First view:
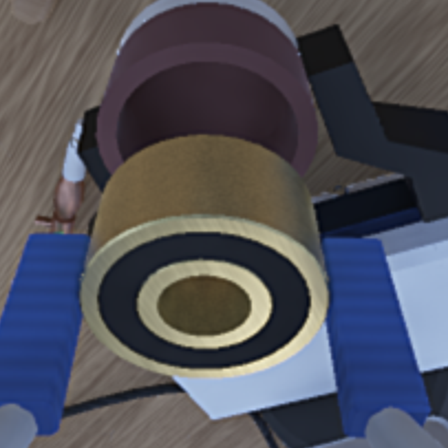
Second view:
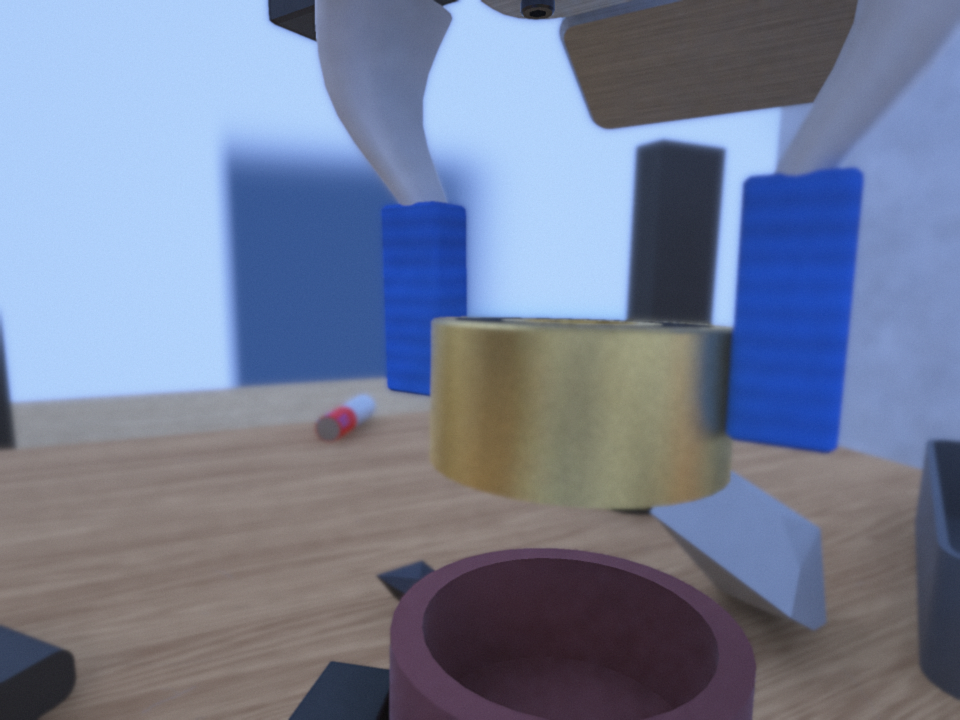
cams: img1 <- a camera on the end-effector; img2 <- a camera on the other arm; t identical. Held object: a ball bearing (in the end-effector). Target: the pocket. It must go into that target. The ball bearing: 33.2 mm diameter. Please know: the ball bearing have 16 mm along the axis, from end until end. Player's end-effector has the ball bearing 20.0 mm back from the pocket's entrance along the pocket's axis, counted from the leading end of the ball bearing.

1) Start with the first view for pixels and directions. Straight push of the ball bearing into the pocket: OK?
Yes. It's lined up and straight, so push it straight in.
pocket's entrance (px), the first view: [207, 139]
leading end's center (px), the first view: [206, 219]
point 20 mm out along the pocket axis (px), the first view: [204, 219]
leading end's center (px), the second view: [574, 457]
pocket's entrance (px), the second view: [565, 620]
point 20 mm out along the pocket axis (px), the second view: [572, 456]
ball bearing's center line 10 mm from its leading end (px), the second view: [578, 370]
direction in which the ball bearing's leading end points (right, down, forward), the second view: [-0.02, 0.99, 0.11]
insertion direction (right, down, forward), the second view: [-0.02, 0.99, 0.11]
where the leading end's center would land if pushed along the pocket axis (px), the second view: [567, 621]
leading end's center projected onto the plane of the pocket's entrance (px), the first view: [209, 140]
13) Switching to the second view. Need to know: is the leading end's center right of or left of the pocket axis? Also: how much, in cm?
0.03 cm right
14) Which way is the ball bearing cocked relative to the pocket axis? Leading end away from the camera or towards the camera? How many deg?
0°
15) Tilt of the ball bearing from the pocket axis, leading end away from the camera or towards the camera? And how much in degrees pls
0°
